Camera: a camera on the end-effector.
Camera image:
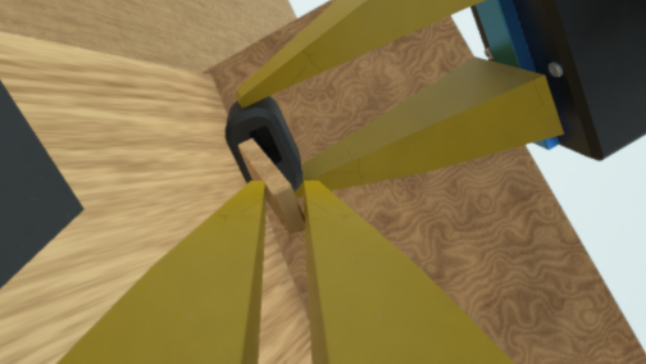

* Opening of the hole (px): (265, 146)
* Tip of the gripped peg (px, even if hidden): (251, 158)
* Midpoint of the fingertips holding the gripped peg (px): (284, 199)
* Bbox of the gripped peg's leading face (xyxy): [239, 140, 264, 176]
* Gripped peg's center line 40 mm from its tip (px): (288, 207)
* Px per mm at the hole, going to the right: 3.2
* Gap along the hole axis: 5 mm
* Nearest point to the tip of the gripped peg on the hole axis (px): (265, 153)
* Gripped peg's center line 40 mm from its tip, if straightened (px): (246, 234)
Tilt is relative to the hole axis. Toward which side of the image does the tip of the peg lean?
Left
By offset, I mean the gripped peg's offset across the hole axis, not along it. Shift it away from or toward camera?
Toward
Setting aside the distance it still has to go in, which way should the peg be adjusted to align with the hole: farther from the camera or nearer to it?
Nearer
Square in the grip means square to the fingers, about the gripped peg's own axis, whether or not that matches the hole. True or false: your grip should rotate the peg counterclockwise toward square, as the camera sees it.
False
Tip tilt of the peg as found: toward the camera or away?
As found, the tip is tilted 9° away from the camera.
